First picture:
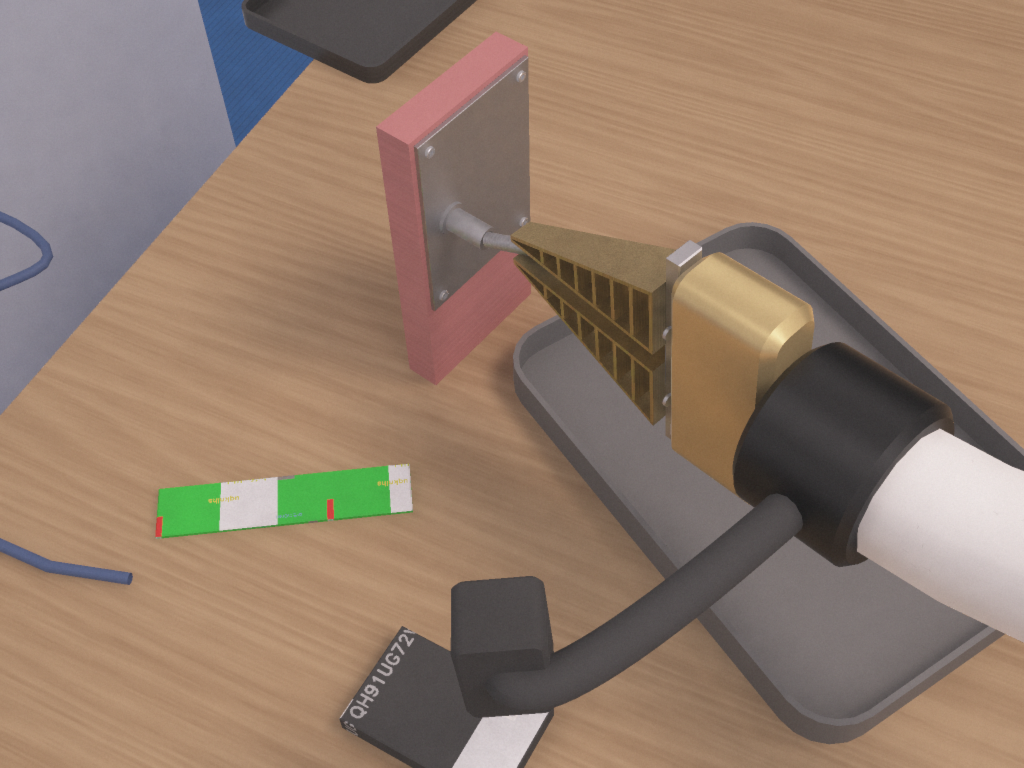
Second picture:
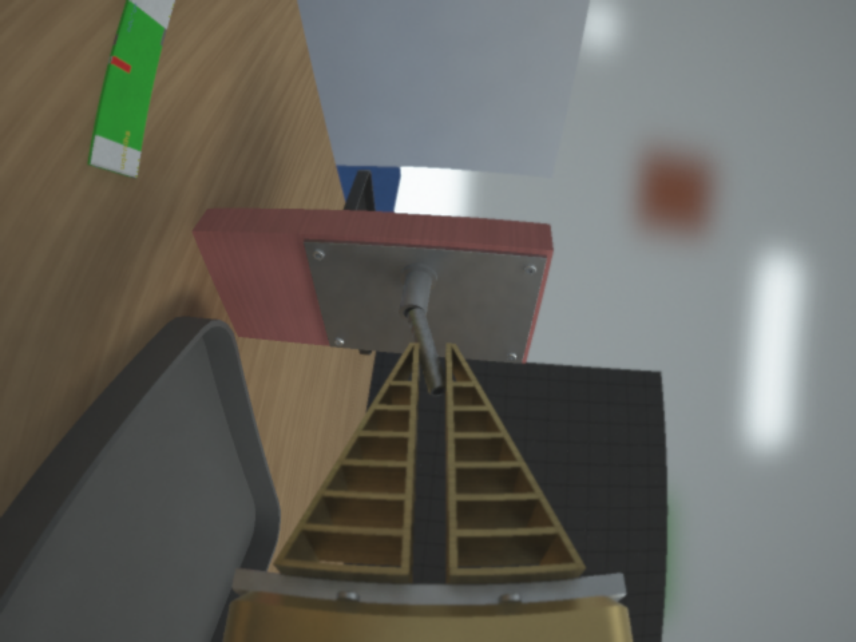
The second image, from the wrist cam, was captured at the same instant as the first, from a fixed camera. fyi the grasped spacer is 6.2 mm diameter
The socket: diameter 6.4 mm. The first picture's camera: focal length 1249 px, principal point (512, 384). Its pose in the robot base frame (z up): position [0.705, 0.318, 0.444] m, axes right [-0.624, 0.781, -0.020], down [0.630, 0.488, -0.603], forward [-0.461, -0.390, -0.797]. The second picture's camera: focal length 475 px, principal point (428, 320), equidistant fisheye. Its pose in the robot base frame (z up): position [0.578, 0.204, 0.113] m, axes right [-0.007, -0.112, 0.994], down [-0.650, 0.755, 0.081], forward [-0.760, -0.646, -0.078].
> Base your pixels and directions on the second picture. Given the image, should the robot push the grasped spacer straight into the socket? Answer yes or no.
No. Tilt the grasped spacer's tail end 21° left, pivoting on its tip. Move the grasped spacer 1.1 mm left and 1.6 mm farther from the camera. Then guide it straight in.

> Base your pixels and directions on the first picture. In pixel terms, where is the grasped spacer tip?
(488, 239)

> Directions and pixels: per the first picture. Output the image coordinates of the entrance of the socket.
(488, 238)

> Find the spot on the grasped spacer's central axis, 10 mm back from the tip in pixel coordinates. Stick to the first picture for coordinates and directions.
(507, 243)

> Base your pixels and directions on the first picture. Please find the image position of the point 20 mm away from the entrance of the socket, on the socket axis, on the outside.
(528, 262)

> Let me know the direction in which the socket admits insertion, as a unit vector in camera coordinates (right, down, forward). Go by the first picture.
[-0.78, -0.49, 0.39]

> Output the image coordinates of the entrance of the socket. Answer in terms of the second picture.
(412, 313)

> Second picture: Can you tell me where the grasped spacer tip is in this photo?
(415, 314)

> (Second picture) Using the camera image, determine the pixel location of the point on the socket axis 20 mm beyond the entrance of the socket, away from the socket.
(404, 359)

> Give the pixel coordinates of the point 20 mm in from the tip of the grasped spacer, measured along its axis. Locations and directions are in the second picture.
(429, 361)

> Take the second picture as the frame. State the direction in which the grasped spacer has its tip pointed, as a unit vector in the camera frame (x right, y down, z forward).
[-0.24, -0.77, 0.59]

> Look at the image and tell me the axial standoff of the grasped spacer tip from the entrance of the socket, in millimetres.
1.2

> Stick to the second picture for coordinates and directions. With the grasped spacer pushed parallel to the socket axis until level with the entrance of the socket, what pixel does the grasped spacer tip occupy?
(416, 311)

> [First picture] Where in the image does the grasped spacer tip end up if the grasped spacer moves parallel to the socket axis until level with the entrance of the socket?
(485, 238)
